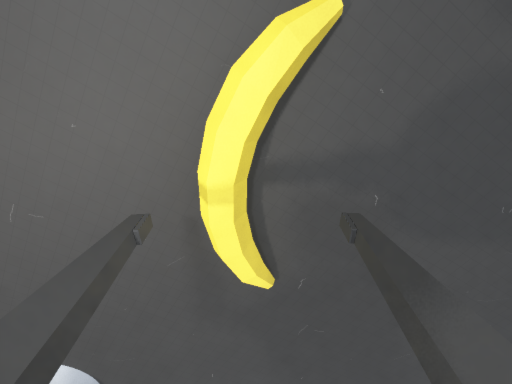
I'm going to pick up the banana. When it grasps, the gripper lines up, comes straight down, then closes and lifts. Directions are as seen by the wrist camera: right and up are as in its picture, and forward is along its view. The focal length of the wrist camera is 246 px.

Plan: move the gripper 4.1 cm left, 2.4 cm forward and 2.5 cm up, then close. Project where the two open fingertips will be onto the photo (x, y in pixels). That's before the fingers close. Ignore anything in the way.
(99, 171) and (256, 171)

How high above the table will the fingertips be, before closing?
0.9 cm

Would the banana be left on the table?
No.

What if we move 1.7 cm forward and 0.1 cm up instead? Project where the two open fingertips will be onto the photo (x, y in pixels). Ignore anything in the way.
(164, 215) and (329, 214)

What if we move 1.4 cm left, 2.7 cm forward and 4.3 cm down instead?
(147, 286) and (301, 285)

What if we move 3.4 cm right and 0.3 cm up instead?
(222, 213) and (410, 212)
